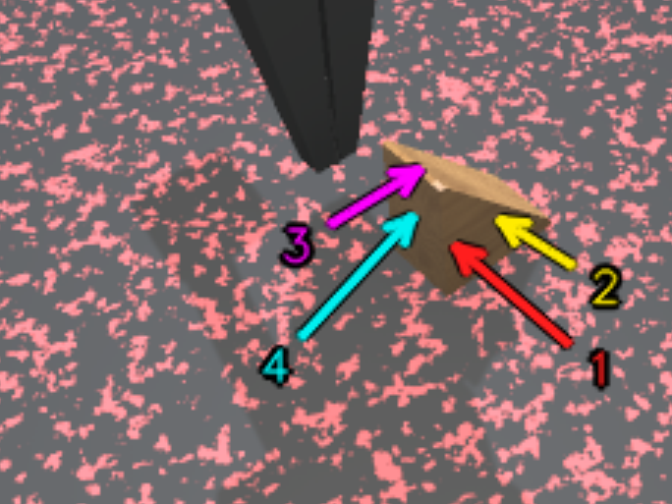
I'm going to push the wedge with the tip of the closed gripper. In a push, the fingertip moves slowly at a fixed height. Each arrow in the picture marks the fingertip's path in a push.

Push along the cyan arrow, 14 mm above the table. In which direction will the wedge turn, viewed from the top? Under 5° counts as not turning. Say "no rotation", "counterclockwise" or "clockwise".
clockwise
